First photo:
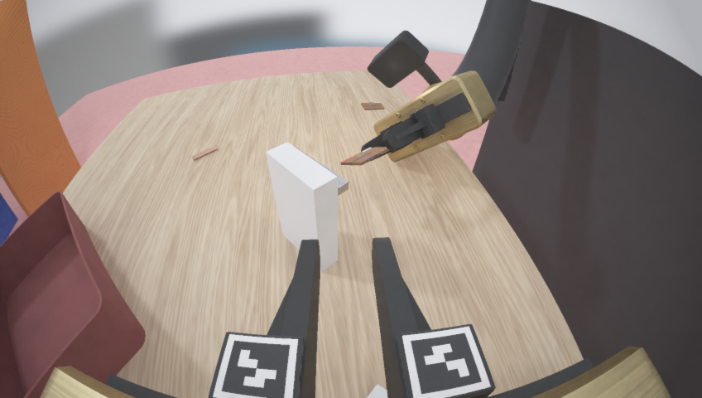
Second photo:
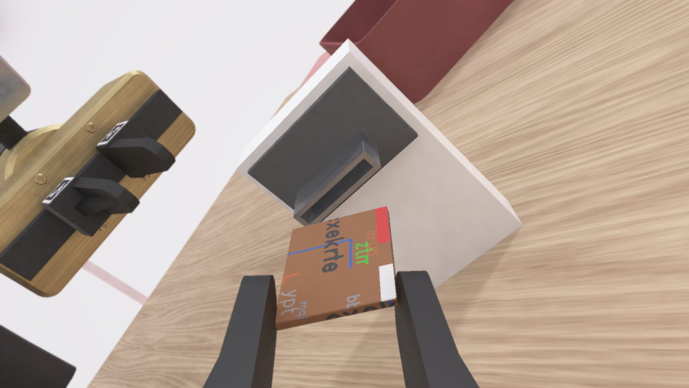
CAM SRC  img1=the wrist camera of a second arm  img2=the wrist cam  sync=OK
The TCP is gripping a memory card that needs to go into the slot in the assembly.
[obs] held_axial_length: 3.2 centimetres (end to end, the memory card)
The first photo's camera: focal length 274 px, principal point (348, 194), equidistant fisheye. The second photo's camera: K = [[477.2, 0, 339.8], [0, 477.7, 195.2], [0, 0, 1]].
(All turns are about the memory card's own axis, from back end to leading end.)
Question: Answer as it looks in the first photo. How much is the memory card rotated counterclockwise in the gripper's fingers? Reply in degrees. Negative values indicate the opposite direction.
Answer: -17
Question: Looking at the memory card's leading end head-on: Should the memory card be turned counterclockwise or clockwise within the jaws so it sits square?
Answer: Counterclockwise
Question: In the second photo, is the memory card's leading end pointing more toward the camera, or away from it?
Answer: Away
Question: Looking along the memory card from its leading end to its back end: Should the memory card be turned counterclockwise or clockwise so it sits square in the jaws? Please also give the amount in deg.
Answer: Counterclockwise, 17°
